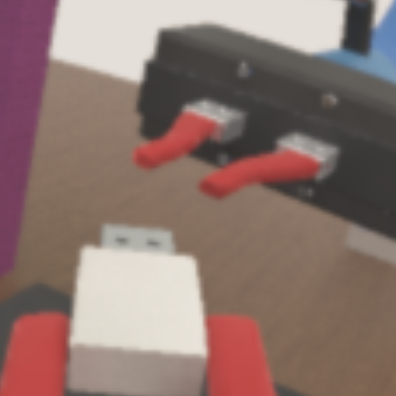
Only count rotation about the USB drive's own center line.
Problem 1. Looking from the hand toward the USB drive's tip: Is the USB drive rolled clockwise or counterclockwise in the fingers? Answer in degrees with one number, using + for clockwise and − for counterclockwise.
6

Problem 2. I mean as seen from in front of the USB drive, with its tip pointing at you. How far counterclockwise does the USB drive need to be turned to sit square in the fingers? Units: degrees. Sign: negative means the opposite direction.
-6

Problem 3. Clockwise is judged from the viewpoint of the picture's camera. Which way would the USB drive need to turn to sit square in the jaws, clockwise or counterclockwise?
counterclockwise
